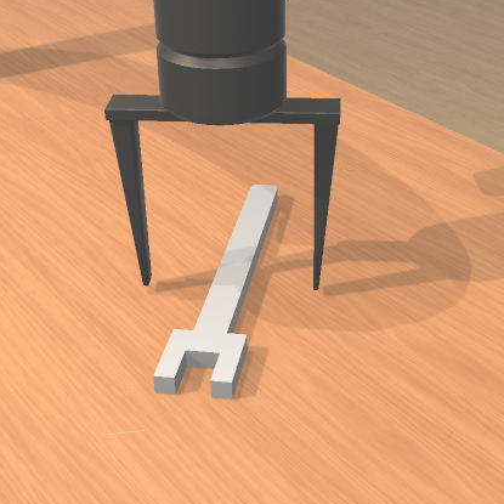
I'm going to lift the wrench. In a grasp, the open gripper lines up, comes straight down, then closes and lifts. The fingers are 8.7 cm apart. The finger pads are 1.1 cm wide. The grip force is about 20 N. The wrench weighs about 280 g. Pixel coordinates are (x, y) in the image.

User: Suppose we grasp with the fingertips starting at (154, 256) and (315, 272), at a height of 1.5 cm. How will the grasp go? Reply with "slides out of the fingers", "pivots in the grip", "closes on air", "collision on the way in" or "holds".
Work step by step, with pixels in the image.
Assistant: Way in: clear.
Between the pads: nothing. They close 0.5 cm short of it.
Answer: closes on air
